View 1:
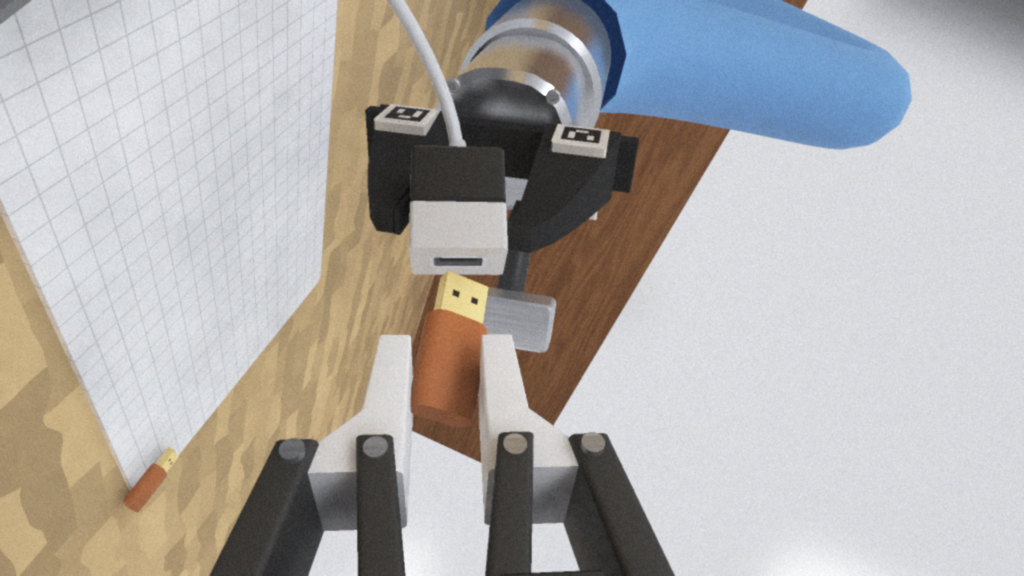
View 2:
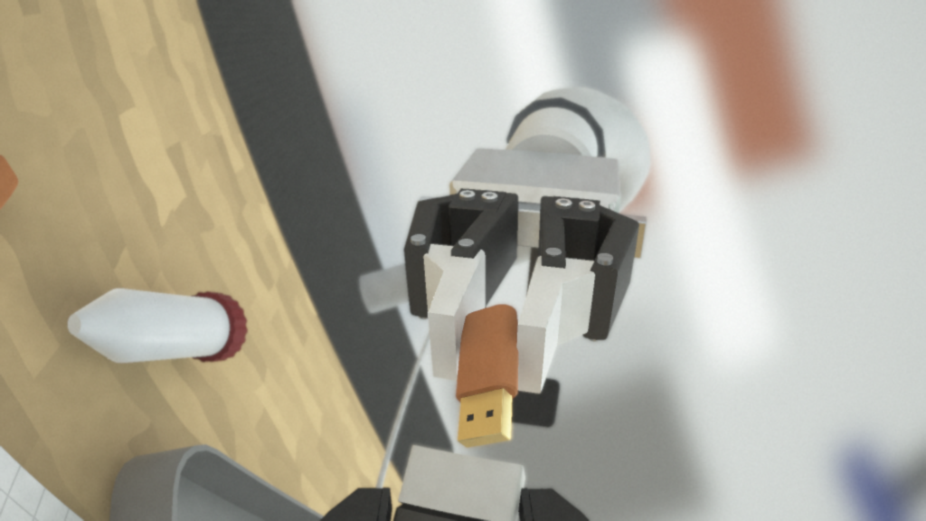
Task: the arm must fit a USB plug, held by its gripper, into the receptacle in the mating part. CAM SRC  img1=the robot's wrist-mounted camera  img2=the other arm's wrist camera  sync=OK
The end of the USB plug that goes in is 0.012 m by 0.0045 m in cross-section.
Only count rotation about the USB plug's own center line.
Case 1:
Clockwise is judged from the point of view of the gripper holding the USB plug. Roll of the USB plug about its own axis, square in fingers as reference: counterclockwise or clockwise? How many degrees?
clockwise, 26°
